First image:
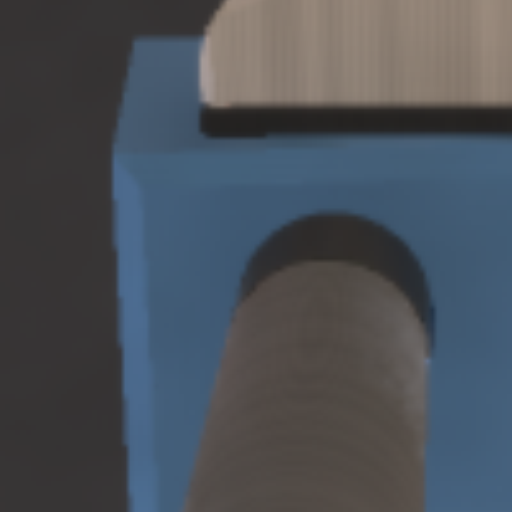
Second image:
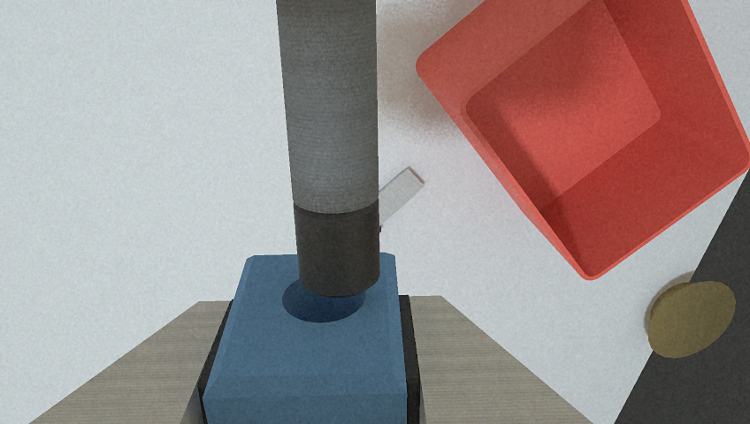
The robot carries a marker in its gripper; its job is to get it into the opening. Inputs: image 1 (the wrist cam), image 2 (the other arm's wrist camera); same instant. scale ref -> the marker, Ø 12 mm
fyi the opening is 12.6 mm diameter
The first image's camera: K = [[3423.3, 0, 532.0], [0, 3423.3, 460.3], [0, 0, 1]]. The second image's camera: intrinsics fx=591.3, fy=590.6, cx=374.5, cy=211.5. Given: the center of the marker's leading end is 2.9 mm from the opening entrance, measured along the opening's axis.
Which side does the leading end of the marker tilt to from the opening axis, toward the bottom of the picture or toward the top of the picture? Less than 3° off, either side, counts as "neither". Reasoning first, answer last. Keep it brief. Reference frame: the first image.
Leading end at (334, 302)
30 mm back along its center line: (315, 437)
If it were straight, that would be at (346, 437)
The difference has a component of 0.1 px toward the top of the picture
At about 17.73 px/mm, that's 0.1 / 17.73 = 0.0 mm
Its rear end leans asin(0.0 / 30) = 0° that way
Final answer: neither
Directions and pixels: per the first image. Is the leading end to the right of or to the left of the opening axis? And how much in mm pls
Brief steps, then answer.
Leading end at (334, 302), opening at (337, 329)
Gap along the axis ≈ 2.9 mm
Pushed straight in, it lands at (333, 291)
Its miss has a component of 2.7 px to the left
Scale that way ≈ 15.79 px/mm
Offset = 2.7 / 15.79 = 0.2 mm
Final answer: left, 0.2 mm
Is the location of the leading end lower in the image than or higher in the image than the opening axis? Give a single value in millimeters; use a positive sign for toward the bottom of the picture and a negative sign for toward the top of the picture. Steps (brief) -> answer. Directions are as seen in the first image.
Leading end at (334, 302), opening at (337, 329)
Gap along the axis ≈ 2.9 mm
Pushed straight in, it lands at (333, 291)
Its miss has a component of 38.8 px toward the top of the picture
Scale that way ≈ 15.3 px/mm
Offset = 38.8 / 15.3 = 2.5 mm
Final answer: -2.5
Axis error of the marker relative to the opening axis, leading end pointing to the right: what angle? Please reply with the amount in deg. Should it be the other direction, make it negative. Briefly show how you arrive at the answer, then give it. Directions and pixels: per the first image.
Leading end at (334, 302)
30 mm back along its center line: (315, 437)
If it were straight, that would be at (346, 437)
The difference has a component of 30.9 px to the left
At about 18.5 px/mm, that's 30.9 / 18.5 = 1.7 mm
Its rear end leans asin(1.7 / 30) = 3° that way, so its leading end points to the right
Final answer: 3
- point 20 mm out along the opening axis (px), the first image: (344, 416)
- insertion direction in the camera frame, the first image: [-0.08, -0.29, 0.95]
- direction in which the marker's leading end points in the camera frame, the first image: [-0.02, -0.29, 0.96]
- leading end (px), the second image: (340, 279)
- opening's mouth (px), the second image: (324, 296)
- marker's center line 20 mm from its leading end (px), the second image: (333, 152)
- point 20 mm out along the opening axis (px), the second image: (315, 176)
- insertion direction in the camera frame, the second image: [0.02, 0.88, 0.48]
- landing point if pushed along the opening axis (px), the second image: (340, 295)
